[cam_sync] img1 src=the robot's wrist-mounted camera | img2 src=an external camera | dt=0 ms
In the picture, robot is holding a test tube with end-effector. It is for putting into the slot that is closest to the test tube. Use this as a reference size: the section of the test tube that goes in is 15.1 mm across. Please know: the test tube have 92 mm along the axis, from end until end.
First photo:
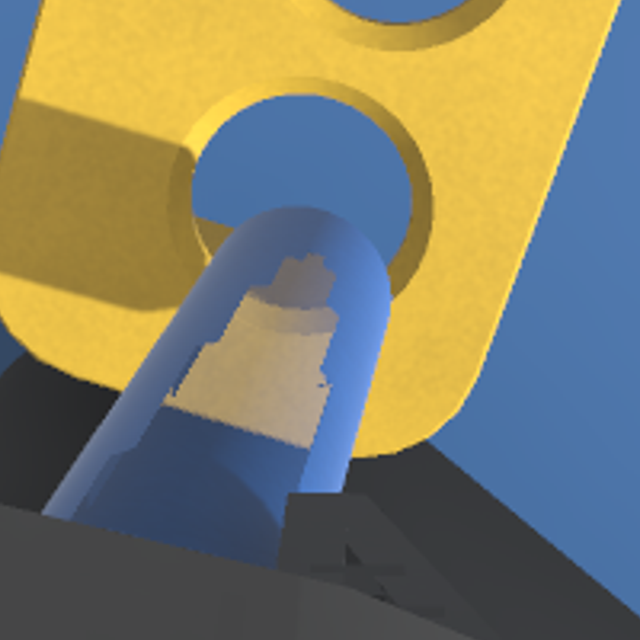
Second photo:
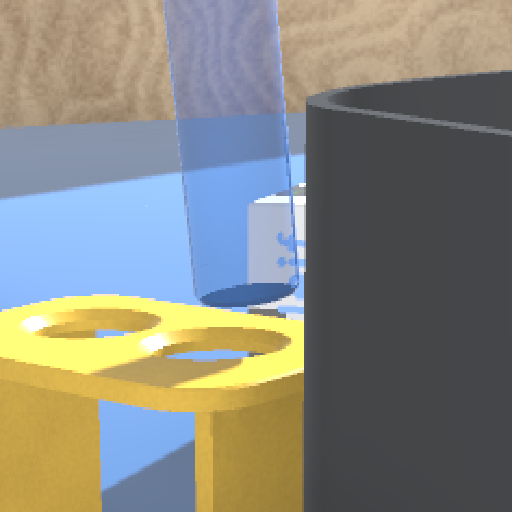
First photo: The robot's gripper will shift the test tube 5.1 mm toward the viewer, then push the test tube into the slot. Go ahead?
No. Tilt the test tube's rear end 5 degrees to the right and 3 degrees away from the viewer, pivoting on its tip. Then make that move, and push it straight in.
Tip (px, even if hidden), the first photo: (300, 294)
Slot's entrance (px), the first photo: (300, 209)
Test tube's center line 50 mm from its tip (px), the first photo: (202, 506)
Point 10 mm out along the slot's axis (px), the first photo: (295, 243)
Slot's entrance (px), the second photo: (214, 342)
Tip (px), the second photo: (247, 295)
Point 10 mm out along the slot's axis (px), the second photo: (213, 275)
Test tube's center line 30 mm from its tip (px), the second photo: (227, 84)
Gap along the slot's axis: 7.3 mm
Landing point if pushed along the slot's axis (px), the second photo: (247, 344)
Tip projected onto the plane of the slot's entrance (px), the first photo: (303, 267)
